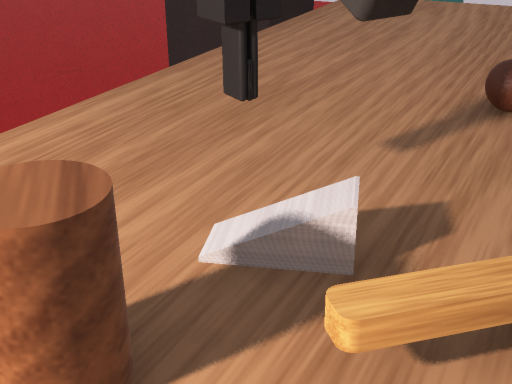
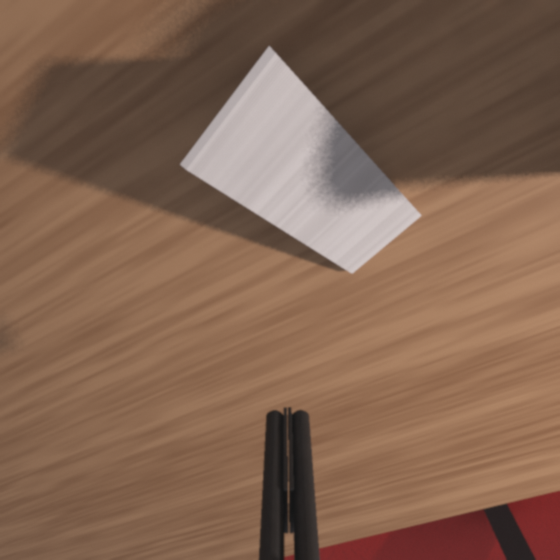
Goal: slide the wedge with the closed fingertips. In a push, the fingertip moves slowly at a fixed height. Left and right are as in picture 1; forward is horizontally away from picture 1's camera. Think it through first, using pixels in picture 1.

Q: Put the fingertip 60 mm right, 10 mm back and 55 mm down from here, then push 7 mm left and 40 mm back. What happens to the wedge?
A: Center of mass: (300, 230)
Path: (348, 195) to (345, 229)
Looking along the push, its line passes 22 mm left of the center of mass.
Pushing on the left turns it clockwise.
Answer: It slides, and turns clockwise by about 25° (seen from above).
